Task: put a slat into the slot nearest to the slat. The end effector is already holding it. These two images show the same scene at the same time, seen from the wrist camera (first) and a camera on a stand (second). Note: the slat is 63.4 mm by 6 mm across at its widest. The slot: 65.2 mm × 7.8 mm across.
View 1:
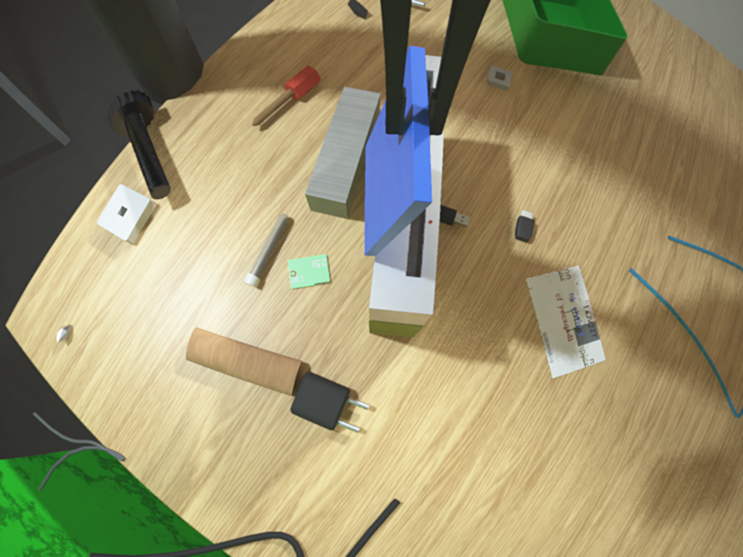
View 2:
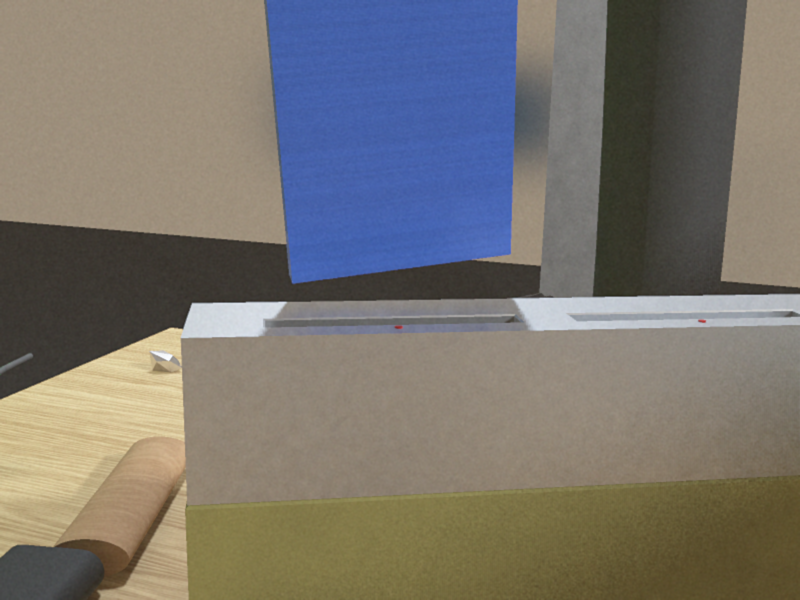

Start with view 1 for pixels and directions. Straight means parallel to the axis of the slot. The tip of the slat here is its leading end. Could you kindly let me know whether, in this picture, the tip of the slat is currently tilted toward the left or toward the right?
The tip is tilted toward the left.
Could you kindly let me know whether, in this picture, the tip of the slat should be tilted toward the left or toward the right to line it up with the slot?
The tip should be tilted toward the right.
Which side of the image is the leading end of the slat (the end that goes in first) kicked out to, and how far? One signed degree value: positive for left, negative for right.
12°
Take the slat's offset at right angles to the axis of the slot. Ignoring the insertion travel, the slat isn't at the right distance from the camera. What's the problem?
It's too far from the camera.
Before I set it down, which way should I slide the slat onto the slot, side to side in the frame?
Right
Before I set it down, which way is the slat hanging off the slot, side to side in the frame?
Left
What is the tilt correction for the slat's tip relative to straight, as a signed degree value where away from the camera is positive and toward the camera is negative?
-4°
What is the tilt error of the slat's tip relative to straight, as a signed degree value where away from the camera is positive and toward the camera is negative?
+4°
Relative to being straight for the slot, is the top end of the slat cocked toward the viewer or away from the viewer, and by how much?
Toward the viewer, 4°
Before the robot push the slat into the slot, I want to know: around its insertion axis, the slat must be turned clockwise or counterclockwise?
Clockwise
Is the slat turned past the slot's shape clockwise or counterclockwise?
counterclockwise
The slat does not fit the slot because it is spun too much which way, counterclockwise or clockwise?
counterclockwise
